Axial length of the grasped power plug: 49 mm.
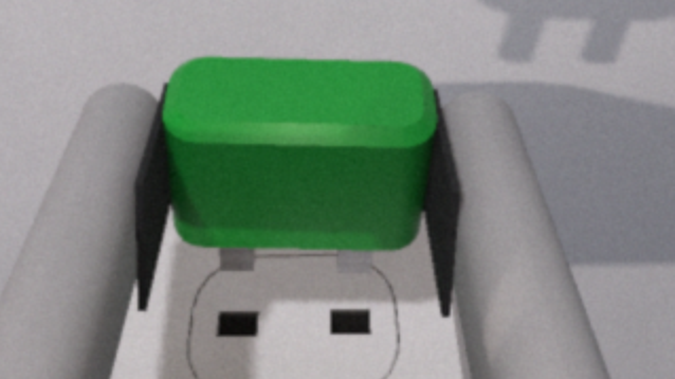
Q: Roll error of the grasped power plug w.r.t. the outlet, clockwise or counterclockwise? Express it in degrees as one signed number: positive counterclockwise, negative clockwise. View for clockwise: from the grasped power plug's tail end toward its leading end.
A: -1
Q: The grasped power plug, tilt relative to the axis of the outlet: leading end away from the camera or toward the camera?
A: Away
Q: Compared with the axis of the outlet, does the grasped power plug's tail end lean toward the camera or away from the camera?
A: Toward
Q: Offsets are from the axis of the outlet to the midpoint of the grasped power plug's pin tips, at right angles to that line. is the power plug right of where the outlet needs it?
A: yes
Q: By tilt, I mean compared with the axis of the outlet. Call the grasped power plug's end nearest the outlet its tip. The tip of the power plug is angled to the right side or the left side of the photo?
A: It is angled to the left side.
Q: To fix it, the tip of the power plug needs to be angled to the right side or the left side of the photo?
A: It needs to be angled to the right side.
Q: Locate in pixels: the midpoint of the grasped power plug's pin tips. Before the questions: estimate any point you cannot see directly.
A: (295, 263)
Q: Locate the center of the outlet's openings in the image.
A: (293, 322)
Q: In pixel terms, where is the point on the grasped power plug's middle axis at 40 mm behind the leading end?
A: (300, 126)
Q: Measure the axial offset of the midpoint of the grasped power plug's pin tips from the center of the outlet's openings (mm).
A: 15.4 mm
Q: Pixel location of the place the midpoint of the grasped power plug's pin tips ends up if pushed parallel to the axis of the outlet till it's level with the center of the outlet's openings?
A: (298, 319)
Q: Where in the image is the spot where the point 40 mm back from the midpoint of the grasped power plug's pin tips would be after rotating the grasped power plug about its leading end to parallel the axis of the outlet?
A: (289, 96)
